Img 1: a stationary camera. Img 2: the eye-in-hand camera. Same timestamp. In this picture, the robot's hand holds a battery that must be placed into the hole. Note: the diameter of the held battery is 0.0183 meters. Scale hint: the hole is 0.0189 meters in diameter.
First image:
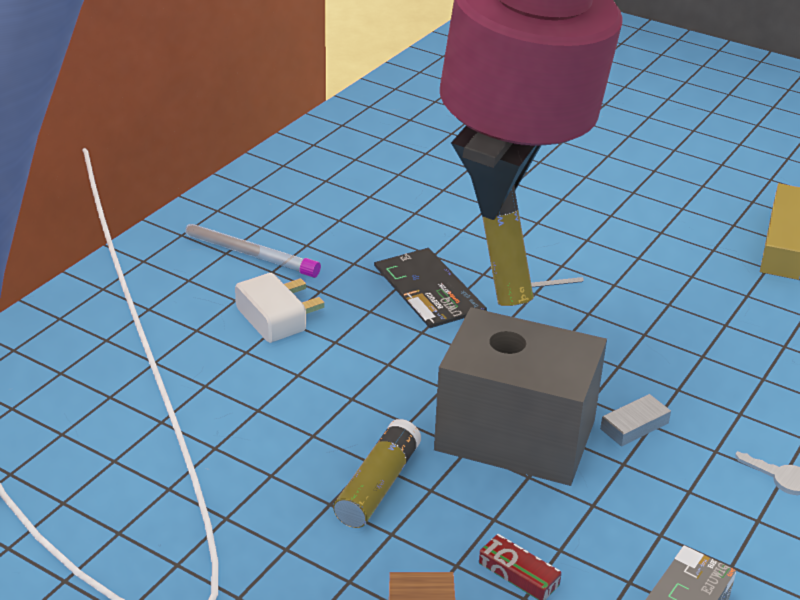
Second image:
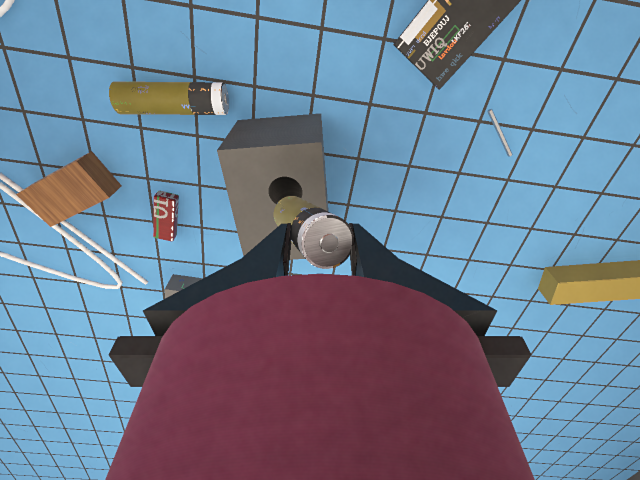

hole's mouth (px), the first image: (507, 342)
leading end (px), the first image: (515, 301)
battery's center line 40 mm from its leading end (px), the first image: (502, 224)
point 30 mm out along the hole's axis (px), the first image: (512, 294)
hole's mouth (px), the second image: (285, 192)
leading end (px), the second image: (291, 214)
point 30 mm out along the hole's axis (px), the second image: (280, 220)
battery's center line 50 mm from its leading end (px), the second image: (316, 233)
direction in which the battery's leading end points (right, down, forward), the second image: [-0.26, -0.21, 0.94]
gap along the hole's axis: 23 mm
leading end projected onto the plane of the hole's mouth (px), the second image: (294, 193)
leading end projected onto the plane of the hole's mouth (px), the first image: (512, 337)
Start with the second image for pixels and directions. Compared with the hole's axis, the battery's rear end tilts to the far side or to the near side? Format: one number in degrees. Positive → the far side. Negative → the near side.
-23.7
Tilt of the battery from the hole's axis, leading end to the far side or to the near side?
far side
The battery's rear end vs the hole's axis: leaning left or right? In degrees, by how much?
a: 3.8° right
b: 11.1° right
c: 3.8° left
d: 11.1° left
b
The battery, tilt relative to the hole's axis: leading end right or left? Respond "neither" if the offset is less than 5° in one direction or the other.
left
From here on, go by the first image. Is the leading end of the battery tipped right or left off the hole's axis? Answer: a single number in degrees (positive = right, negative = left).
+15.1
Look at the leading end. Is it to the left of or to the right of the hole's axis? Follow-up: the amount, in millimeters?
right, 2 mm
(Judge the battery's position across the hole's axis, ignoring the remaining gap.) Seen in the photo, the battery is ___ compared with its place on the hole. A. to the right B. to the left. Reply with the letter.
A
